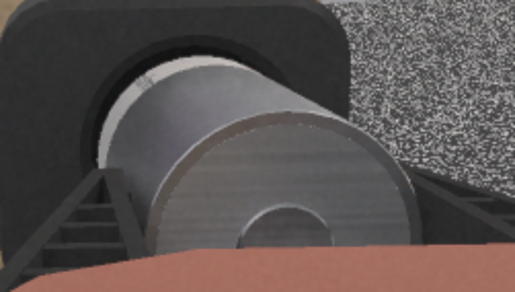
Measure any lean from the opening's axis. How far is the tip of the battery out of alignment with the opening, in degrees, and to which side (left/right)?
2 degrees, left

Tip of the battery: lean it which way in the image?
Right
